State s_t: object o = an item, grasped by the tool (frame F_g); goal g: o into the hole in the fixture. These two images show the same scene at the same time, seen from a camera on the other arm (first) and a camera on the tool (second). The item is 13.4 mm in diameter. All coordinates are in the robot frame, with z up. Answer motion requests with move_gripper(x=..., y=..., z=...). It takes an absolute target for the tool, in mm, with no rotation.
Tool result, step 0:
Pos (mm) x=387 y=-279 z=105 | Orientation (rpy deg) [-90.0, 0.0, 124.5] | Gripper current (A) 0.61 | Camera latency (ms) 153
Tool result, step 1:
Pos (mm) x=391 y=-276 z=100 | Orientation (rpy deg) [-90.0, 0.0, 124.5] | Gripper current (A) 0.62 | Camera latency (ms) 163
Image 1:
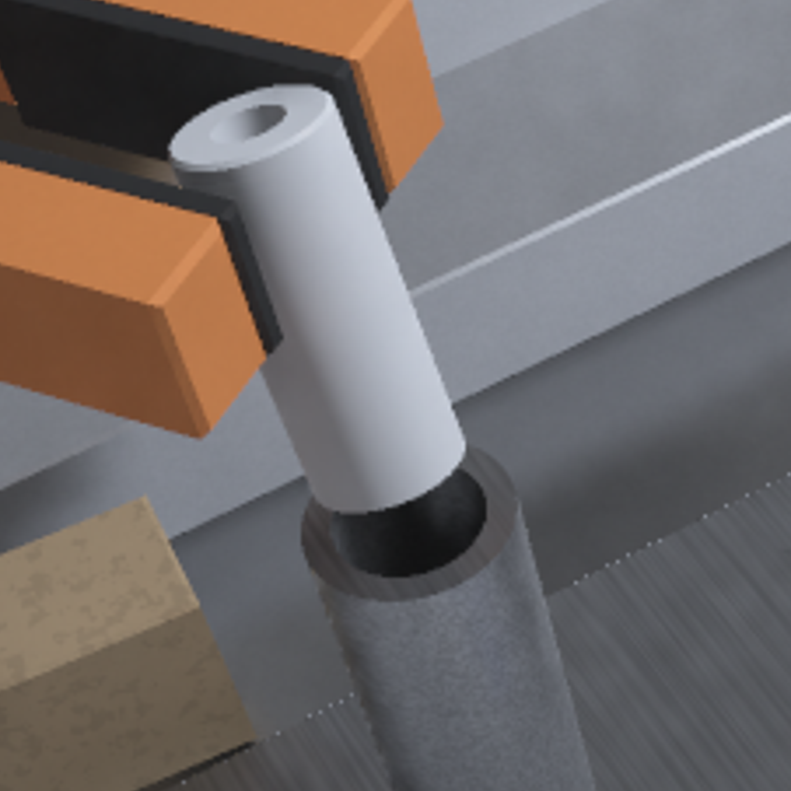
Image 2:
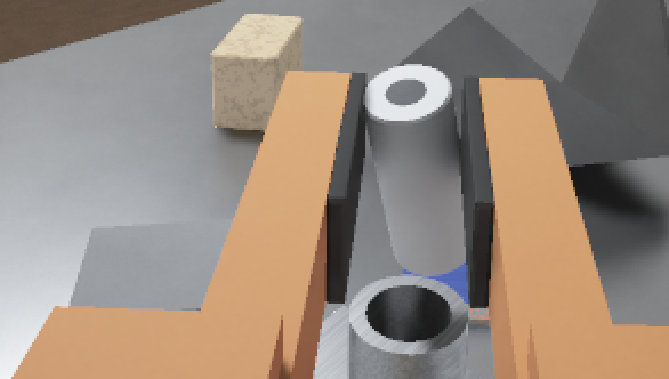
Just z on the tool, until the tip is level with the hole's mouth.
move_gripper(x=391, y=-276, z=89)
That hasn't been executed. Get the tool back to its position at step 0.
move_gripper(x=387, y=-279, z=105)
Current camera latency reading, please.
163 ms
